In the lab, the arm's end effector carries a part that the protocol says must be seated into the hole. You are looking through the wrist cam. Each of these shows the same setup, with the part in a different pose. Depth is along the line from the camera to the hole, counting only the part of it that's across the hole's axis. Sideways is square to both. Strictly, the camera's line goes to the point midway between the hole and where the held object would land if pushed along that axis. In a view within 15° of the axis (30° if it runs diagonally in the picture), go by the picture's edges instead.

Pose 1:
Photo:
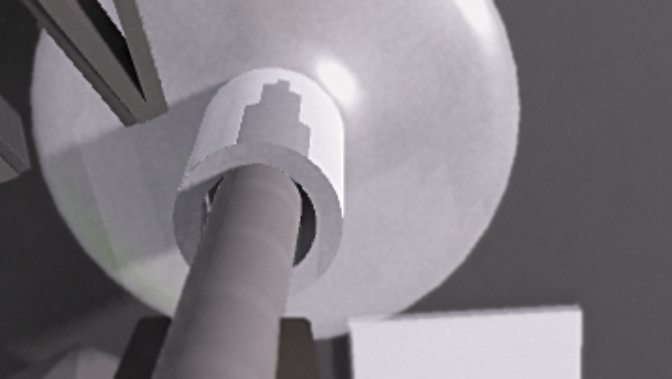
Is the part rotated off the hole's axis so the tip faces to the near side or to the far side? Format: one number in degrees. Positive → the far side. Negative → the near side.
0
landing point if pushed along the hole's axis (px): (258, 202)

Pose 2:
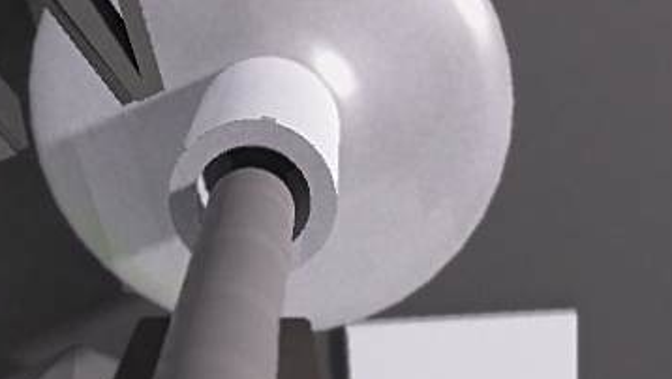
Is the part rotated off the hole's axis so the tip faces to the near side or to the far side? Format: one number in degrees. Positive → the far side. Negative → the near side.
0
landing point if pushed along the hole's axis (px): (252, 201)

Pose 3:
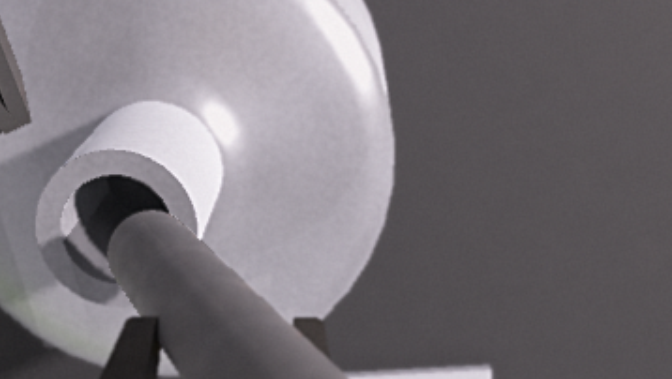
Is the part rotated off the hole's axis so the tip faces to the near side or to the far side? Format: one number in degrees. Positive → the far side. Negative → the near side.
12
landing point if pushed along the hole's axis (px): (161, 233)

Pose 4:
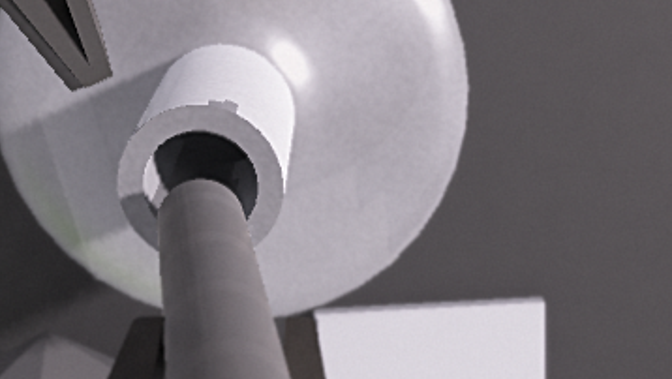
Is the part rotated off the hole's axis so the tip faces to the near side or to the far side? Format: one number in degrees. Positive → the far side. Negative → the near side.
5
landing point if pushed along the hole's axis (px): (206, 204)

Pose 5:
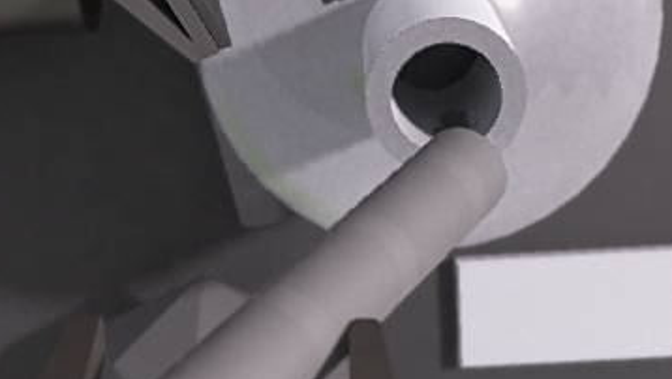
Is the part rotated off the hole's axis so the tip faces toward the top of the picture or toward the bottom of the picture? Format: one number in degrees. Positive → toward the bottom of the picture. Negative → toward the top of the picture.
-11
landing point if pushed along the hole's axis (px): (452, 121)

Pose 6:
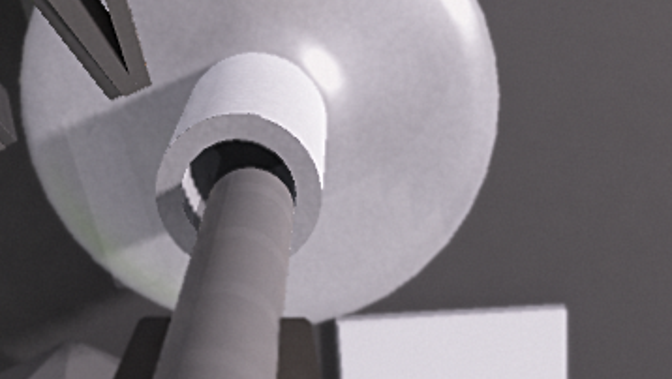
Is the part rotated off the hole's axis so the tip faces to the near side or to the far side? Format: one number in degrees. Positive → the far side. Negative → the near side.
0
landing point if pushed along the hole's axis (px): (253, 195)

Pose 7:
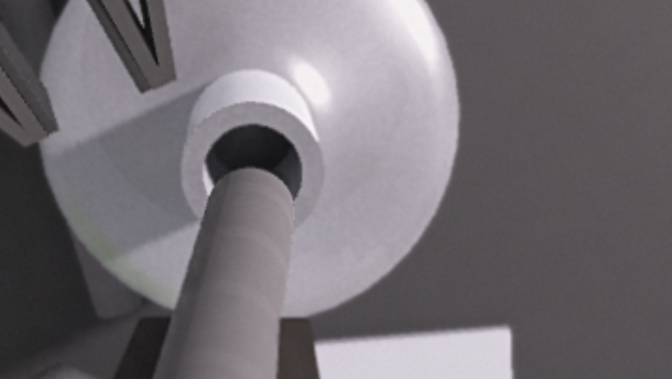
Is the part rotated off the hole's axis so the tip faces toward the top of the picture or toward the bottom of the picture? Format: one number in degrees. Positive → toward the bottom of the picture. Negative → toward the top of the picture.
-5
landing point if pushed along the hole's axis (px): (248, 158)

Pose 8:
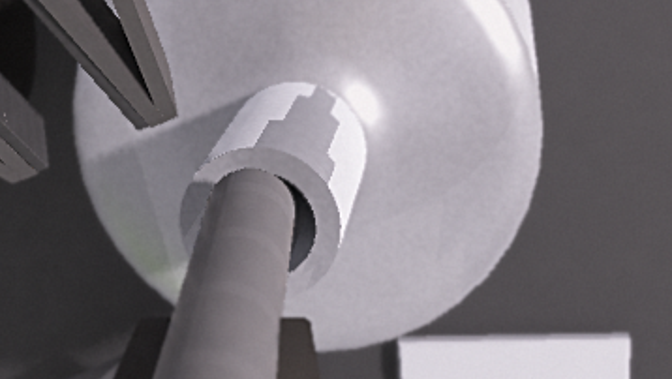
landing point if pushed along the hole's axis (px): (260, 192)
